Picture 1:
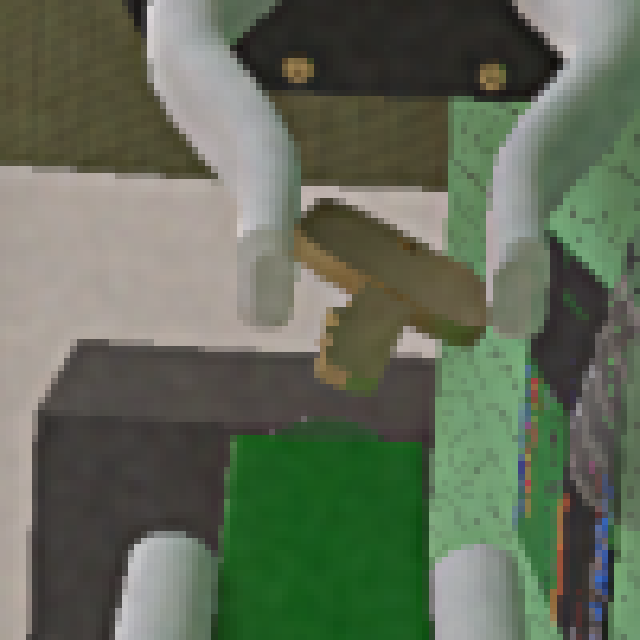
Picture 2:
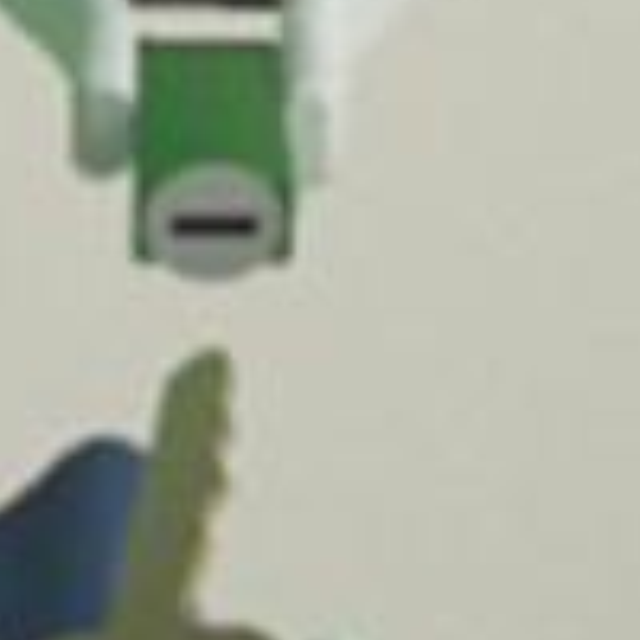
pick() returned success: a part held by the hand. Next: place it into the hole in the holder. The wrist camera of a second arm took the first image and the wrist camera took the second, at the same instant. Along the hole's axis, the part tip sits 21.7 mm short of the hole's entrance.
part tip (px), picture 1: (334, 375)
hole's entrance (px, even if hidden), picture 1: (326, 482)
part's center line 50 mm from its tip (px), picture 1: (398, 264)
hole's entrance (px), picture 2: (213, 225)
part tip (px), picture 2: (215, 355)
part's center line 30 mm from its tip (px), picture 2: (163, 611)
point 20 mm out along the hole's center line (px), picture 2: (221, 327)
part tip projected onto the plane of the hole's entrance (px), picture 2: (208, 242)
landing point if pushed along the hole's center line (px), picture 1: (331, 500)
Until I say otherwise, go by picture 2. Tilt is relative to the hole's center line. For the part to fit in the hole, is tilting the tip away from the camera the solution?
Yes
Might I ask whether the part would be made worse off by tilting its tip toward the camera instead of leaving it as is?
Yes
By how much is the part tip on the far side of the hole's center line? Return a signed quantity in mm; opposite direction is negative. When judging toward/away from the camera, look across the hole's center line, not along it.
2
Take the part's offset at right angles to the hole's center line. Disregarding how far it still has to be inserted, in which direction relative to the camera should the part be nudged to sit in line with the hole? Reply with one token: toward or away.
toward
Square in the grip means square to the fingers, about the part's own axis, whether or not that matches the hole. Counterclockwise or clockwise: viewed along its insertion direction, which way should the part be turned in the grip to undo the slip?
It should be turned clockwise in the grip.
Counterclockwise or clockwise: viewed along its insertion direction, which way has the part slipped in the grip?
It has slipped counterclockwise in the grip.
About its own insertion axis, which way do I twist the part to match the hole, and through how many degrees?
Clockwise, through 24.9 degrees.
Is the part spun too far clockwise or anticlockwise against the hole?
anticlockwise
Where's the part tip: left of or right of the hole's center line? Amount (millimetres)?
left, 1 mm
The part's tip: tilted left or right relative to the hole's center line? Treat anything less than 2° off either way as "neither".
right
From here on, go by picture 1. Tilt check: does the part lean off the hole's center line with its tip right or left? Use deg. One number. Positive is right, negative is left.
-9.1
